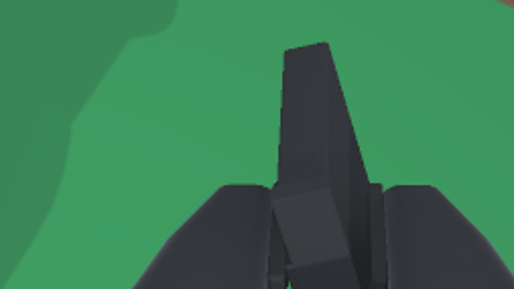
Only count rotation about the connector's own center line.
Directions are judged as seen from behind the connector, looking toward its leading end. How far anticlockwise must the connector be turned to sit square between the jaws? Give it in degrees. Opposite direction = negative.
-14
